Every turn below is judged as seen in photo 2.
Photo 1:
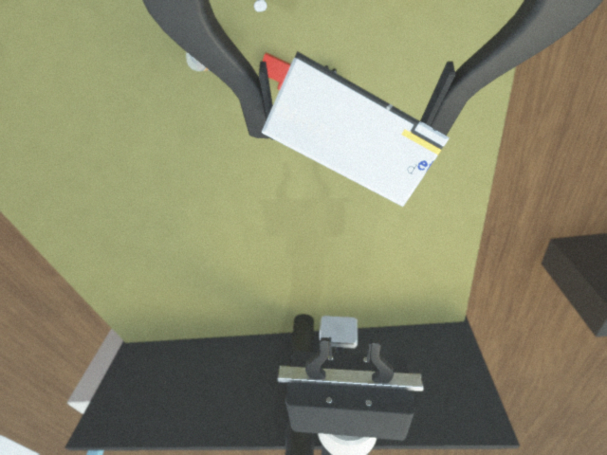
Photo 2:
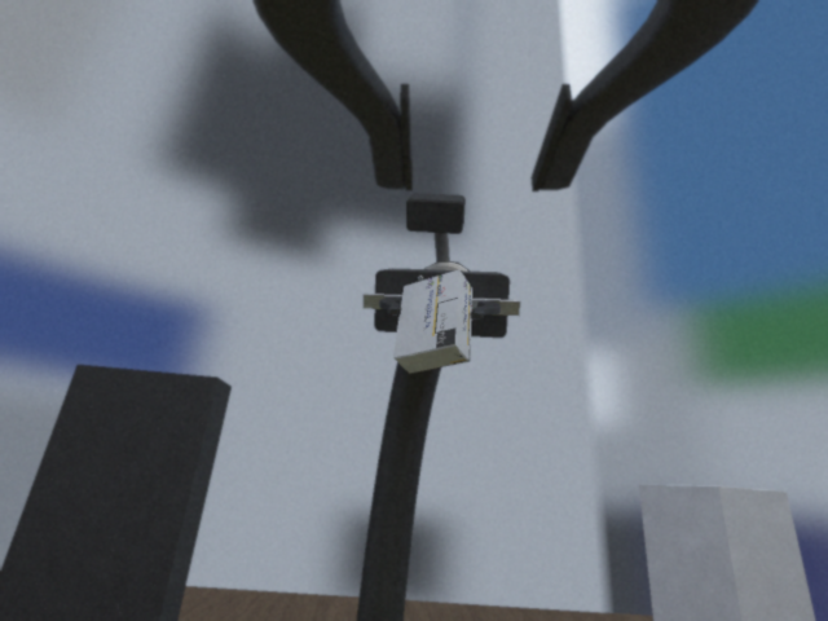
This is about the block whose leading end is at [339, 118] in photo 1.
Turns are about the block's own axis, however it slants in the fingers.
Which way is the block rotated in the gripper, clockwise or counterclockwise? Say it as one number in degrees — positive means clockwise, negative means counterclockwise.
-27

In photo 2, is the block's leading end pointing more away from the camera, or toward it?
toward
